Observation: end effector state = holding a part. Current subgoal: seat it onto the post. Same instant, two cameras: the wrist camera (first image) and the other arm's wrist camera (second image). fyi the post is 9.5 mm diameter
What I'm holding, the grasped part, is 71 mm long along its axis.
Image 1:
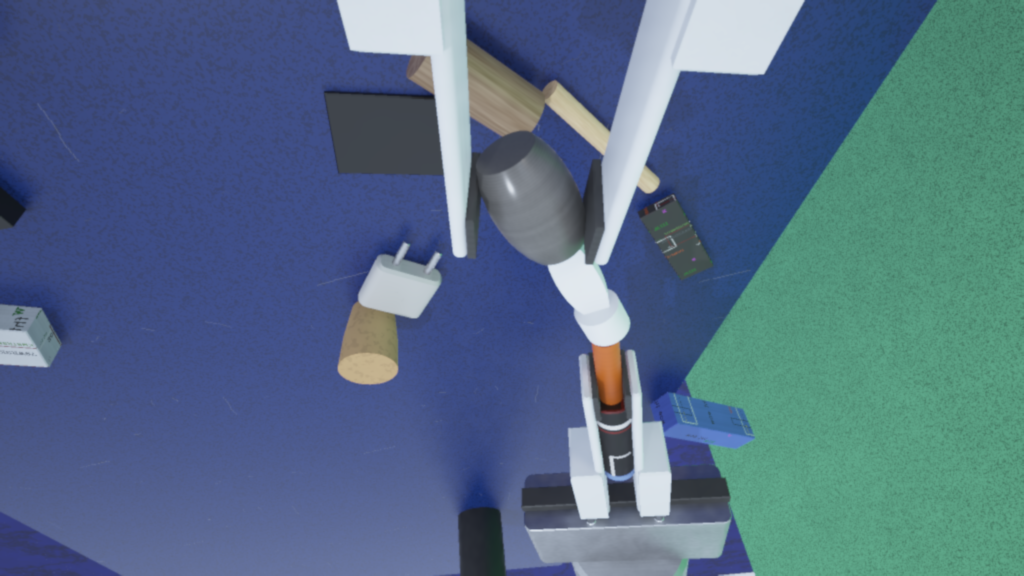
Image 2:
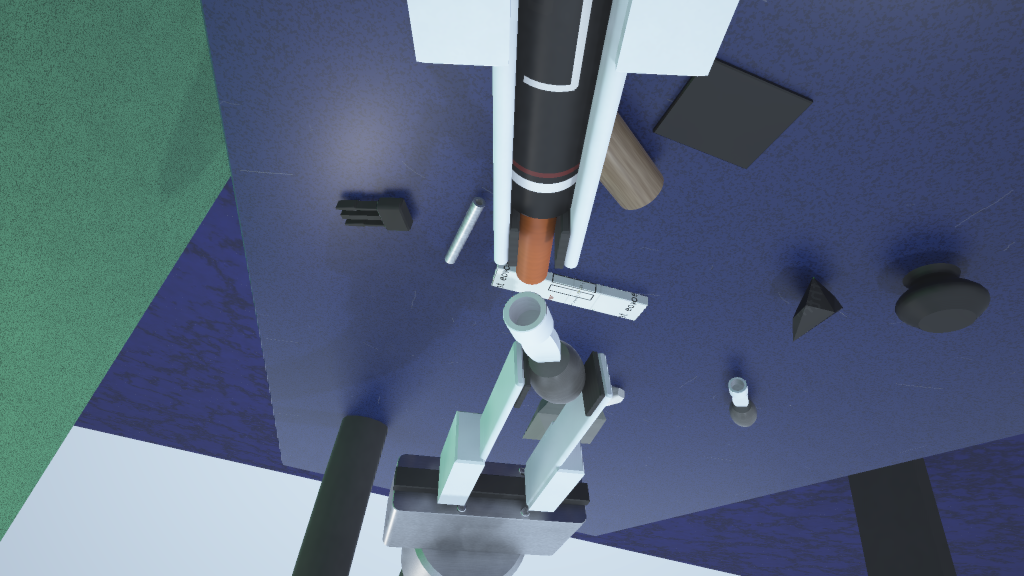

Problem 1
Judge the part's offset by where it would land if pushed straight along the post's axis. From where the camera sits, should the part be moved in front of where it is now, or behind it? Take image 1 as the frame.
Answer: behind
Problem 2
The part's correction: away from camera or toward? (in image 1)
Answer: Away from the camera.
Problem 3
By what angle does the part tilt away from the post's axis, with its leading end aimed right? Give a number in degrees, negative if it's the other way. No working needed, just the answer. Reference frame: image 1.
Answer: +16.0
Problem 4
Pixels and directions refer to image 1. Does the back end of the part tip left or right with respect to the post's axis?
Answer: left
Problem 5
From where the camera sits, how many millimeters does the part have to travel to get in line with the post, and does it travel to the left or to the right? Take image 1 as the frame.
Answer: 1 mm, to the left
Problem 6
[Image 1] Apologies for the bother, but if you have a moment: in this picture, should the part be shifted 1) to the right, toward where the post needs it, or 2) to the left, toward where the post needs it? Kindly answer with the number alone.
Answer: 2
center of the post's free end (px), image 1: (604,336)
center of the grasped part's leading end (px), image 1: (608,327)
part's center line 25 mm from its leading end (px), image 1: (578,277)
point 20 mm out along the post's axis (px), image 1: (600,297)
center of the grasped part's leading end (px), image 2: (524,311)
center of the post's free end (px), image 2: (531,270)
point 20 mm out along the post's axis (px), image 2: (528,301)
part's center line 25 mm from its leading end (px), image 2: (540,342)
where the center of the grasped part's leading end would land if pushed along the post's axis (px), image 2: (526,291)
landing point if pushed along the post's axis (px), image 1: (610,352)
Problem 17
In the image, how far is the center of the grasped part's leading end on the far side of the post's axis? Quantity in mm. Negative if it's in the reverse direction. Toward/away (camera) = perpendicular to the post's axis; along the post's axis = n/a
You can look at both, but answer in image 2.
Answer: -7
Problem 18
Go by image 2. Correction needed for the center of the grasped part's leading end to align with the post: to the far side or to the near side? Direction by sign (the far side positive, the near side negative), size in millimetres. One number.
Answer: +7
